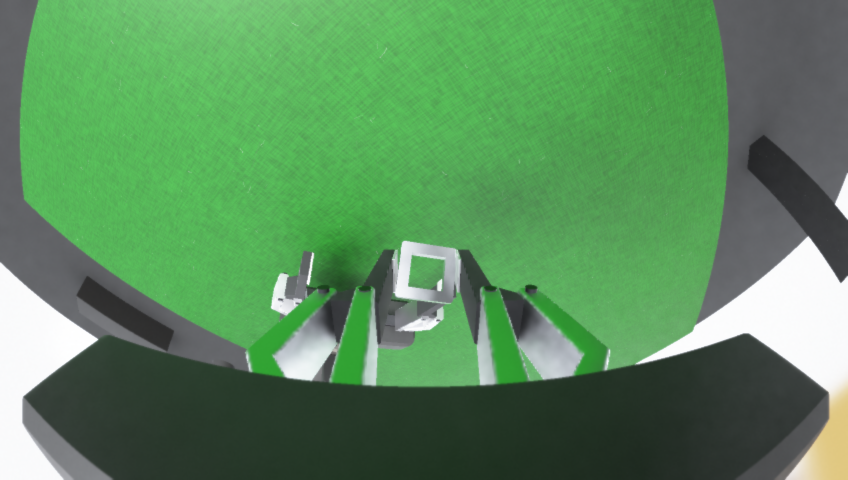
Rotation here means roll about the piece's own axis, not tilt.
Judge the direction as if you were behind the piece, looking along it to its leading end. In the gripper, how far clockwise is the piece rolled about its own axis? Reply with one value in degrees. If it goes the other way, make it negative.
6

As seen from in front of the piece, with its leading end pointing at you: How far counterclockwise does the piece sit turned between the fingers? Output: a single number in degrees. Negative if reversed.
6

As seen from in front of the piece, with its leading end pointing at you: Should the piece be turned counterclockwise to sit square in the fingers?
no
